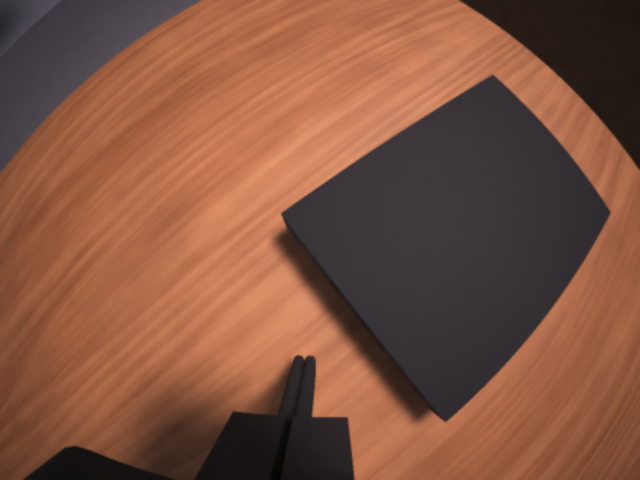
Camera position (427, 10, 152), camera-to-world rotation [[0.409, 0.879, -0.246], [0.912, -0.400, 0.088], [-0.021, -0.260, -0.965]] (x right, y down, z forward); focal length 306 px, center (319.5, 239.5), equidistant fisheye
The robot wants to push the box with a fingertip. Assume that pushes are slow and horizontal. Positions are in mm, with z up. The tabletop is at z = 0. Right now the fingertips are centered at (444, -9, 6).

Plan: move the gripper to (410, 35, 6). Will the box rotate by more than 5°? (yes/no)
yes

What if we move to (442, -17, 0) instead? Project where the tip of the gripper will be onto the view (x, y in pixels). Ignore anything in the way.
(289, 369)
